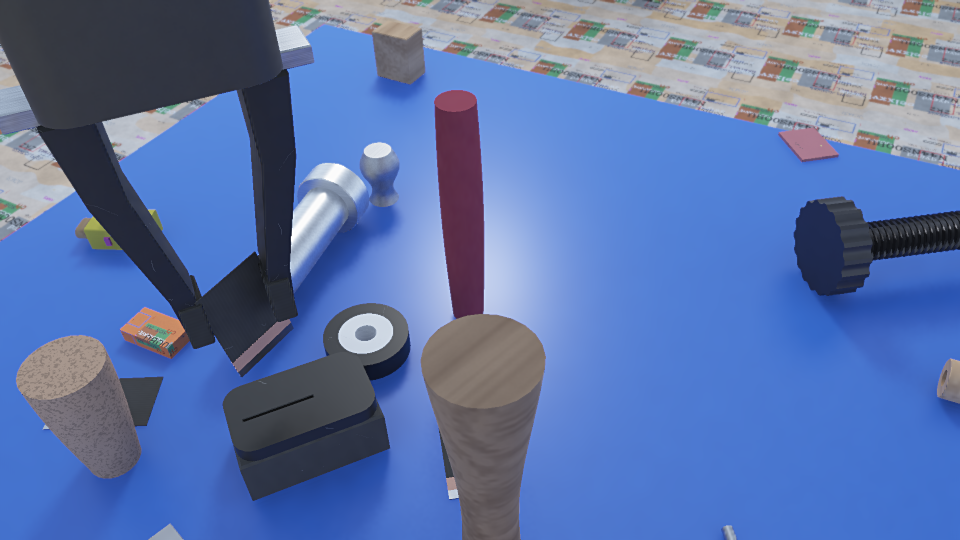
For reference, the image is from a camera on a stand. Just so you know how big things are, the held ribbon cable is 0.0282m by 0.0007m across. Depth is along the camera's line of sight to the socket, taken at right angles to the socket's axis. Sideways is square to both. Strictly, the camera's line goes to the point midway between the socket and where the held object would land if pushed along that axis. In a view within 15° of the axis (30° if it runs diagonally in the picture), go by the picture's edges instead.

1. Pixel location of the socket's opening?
(278, 407)

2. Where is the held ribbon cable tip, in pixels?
(267, 352)

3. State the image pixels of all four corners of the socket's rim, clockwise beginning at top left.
(242, 419), (312, 394), (313, 396), (243, 421)

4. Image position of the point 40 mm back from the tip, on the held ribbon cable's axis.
(231, 288)

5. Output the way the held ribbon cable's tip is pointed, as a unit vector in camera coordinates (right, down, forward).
[0.12, 0.64, 0.76]

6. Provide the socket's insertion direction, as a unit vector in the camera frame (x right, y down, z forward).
[0.03, 0.73, 0.68]

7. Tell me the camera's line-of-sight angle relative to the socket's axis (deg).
41°

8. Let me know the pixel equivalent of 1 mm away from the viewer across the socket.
1.9

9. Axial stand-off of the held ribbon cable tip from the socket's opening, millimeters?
21 mm

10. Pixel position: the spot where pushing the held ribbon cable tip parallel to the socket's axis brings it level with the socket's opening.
(278, 386)

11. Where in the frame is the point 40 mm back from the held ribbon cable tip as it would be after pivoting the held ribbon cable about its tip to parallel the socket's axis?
(244, 277)

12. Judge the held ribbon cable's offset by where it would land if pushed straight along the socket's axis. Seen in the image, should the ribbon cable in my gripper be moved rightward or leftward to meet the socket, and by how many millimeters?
Leftward, 3 mm

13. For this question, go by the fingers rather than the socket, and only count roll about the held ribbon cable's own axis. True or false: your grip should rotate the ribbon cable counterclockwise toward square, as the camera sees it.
False

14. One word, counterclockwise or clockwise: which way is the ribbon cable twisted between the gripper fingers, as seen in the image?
counterclockwise

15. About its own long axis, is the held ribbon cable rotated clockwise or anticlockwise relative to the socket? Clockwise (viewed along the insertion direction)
anticlockwise

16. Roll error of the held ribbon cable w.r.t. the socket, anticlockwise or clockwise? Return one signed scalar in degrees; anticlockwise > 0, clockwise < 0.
+28

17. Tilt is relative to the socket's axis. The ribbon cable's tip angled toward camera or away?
away

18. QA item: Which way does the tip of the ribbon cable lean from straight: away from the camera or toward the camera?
The tip leans 4° away from the camera.

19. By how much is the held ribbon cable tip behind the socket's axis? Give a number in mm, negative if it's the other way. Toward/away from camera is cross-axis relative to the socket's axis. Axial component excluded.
+11
